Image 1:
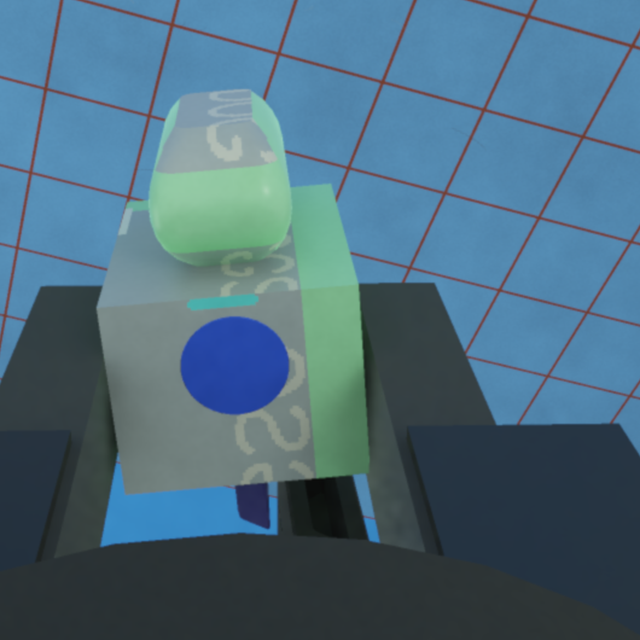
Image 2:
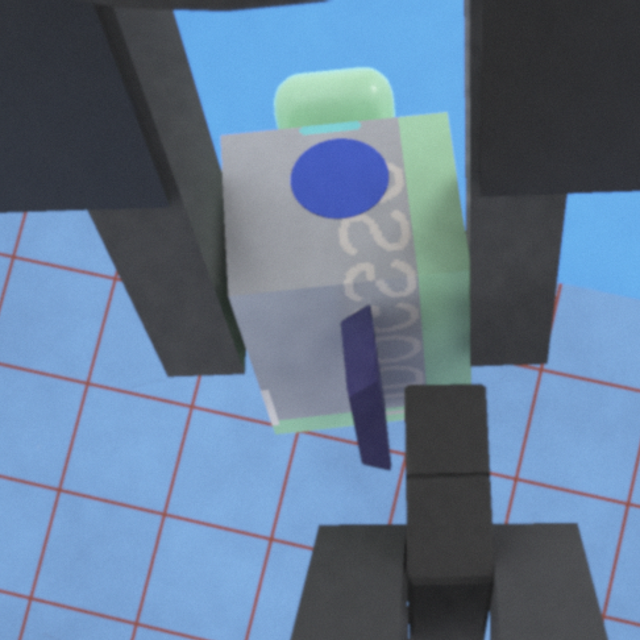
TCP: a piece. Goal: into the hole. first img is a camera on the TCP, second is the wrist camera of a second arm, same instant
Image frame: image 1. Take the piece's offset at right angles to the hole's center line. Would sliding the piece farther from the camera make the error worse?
No
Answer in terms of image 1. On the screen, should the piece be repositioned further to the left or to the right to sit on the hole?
It should be repositioned further to the right.
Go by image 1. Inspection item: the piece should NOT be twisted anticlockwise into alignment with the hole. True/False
False
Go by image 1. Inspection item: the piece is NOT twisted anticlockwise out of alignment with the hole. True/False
True
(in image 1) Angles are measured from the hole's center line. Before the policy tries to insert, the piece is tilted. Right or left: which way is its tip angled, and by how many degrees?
Right, 5 degrees
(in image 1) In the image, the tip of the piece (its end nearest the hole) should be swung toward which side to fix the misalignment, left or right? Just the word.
left
